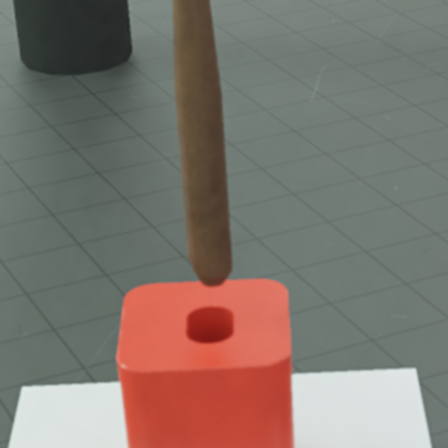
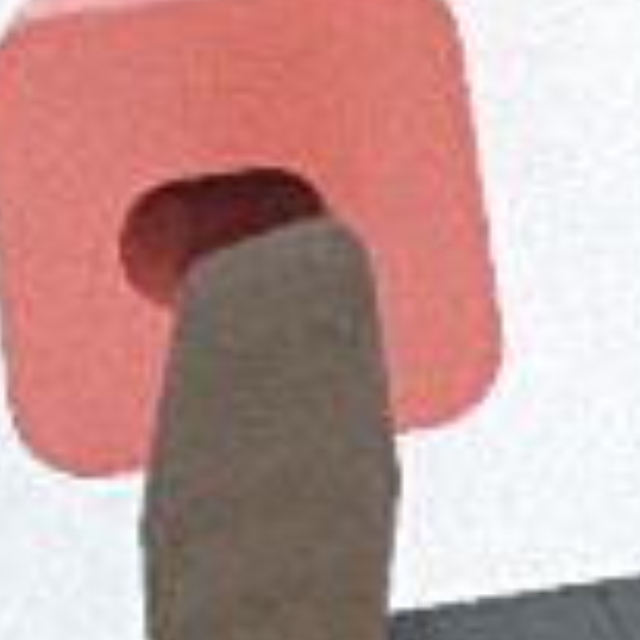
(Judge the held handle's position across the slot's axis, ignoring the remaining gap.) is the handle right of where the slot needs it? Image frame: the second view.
yes
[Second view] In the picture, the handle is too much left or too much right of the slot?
Too much right
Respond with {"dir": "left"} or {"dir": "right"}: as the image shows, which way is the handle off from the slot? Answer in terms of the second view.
{"dir": "right"}
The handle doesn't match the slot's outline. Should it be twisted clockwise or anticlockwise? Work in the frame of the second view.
clockwise
